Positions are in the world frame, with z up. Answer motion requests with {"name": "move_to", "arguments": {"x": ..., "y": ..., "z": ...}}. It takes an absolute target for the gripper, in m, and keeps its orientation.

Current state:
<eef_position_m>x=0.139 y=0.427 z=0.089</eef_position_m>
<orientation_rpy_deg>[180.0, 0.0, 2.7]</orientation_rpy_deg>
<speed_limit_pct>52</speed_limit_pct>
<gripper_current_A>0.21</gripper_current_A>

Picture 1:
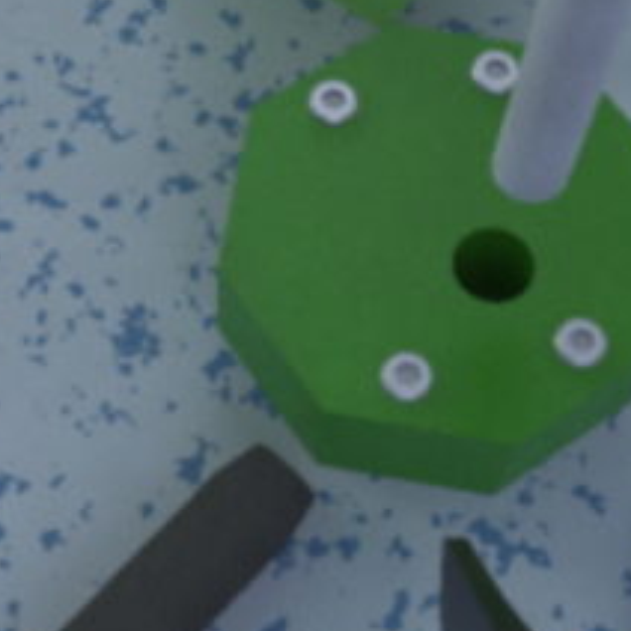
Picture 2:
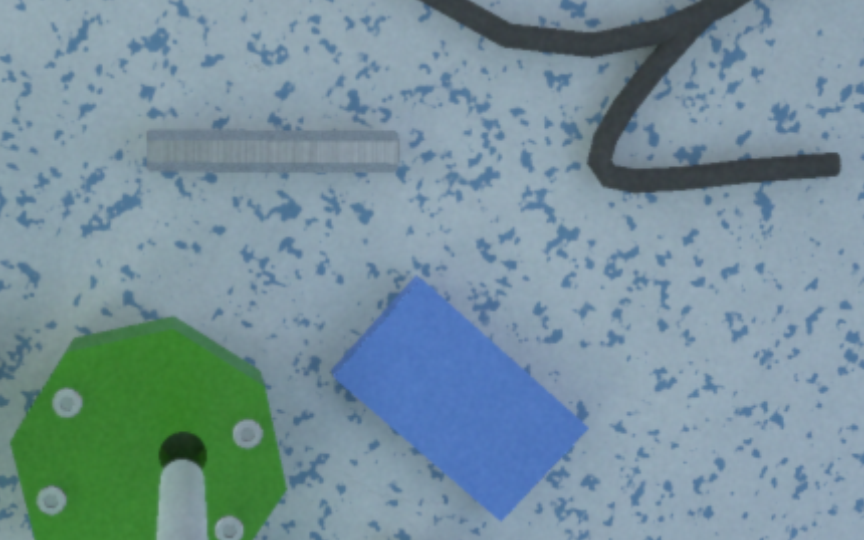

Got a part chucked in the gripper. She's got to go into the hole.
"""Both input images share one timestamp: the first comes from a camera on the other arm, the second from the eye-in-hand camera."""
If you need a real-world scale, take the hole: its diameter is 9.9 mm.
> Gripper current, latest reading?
0.21 A
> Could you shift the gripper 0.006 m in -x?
{"name": "move_to", "arguments": {"x": 0.133, "y": 0.427, "z": 0.089}}
